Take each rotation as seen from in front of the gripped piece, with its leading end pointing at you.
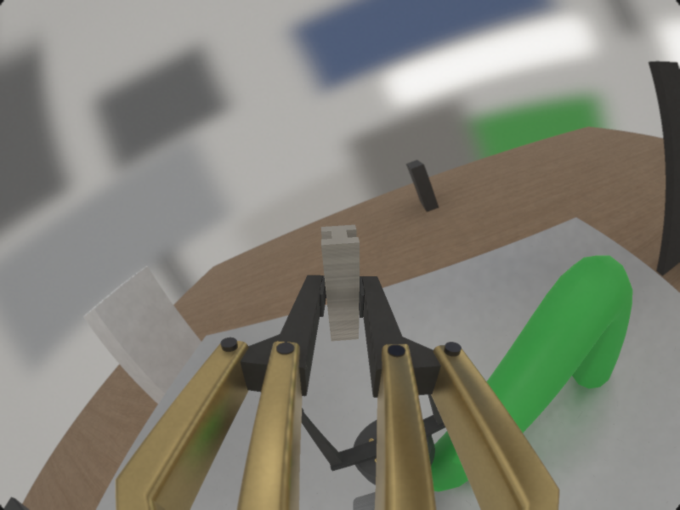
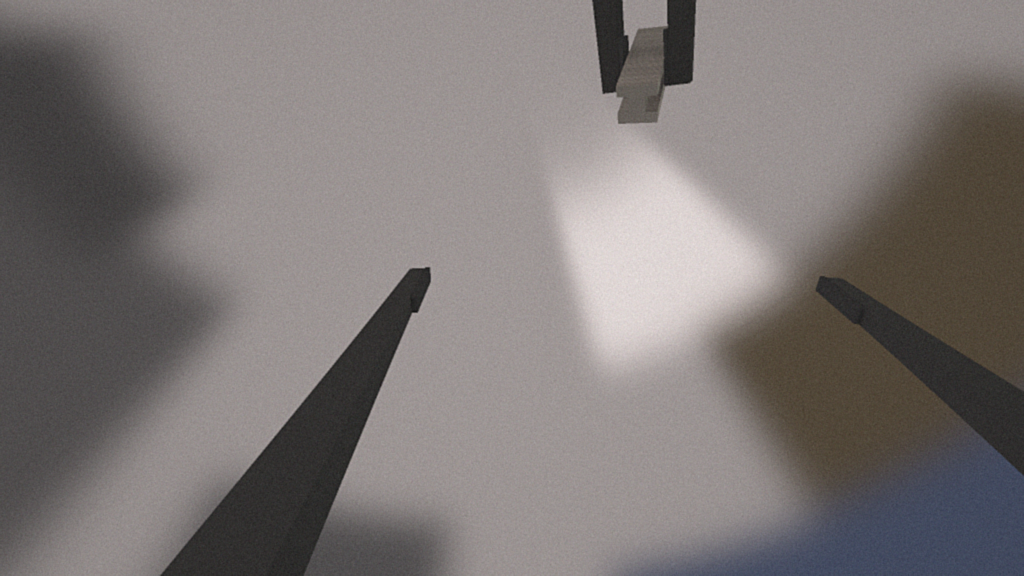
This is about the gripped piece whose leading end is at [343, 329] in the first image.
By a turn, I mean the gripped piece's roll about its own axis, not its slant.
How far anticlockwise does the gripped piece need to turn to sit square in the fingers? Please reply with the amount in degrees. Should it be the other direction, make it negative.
5
